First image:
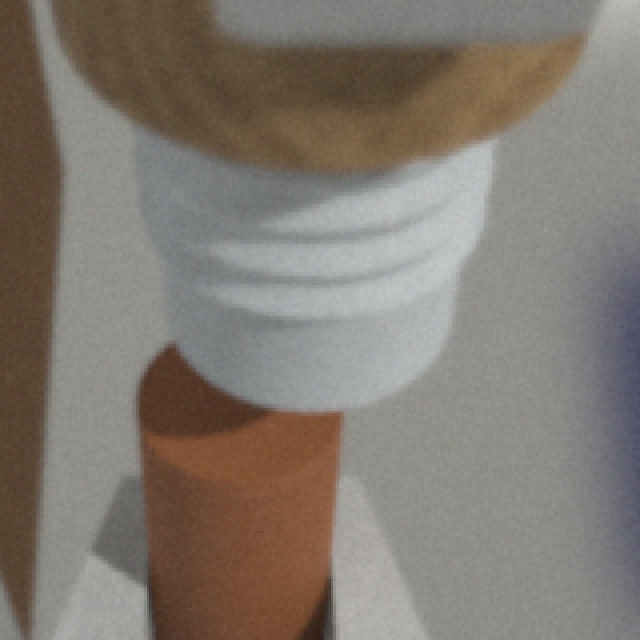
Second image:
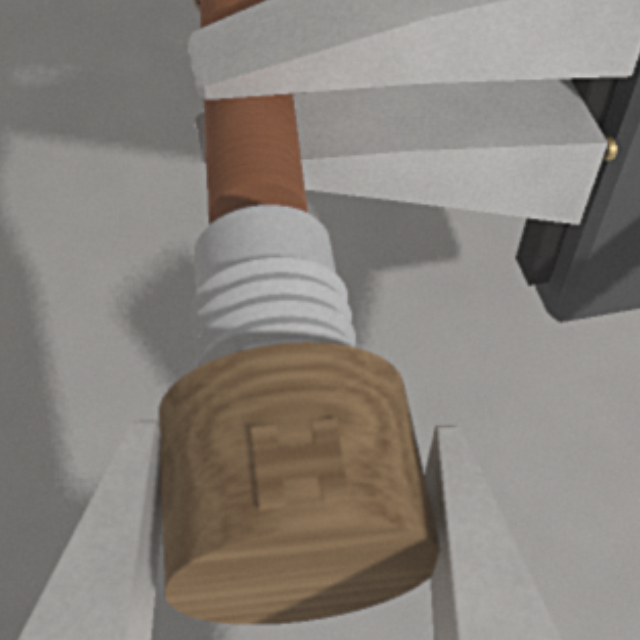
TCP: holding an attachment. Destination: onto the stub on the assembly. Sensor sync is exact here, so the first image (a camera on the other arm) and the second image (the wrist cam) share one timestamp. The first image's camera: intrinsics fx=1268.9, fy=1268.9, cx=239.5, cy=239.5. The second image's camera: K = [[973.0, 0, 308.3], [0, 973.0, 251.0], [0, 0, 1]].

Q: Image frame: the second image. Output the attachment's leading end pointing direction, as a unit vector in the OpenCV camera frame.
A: [-0.13, -0.77, 0.62]

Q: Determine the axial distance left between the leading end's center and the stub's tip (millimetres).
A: 10.9 mm

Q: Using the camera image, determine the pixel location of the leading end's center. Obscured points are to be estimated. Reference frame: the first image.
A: [307, 299]

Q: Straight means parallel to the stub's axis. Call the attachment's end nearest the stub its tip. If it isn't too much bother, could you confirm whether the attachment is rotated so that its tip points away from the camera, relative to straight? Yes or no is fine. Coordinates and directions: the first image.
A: Yes

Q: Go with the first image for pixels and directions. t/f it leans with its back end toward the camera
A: true

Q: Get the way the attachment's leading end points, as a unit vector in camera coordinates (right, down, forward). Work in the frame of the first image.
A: [0.02, 0.71, 0.71]

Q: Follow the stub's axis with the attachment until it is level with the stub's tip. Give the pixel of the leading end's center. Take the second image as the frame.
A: [257, 197]

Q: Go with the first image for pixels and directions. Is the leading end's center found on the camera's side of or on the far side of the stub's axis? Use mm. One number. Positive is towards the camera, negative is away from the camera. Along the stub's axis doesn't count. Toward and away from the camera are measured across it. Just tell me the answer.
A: -0.2

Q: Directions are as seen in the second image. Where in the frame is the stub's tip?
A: [258, 217]

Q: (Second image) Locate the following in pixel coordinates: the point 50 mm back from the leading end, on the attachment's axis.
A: [303, 568]

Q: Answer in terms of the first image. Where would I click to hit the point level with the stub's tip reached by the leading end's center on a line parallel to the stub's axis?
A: [302, 397]

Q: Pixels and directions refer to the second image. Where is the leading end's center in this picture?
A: [262, 249]

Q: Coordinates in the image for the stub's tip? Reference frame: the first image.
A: [239, 397]

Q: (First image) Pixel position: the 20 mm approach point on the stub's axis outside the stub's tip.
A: [239, 206]

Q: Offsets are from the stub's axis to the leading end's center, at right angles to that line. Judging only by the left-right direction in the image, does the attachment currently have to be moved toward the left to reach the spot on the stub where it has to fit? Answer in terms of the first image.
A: Yes

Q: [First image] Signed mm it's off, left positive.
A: -4.9 mm
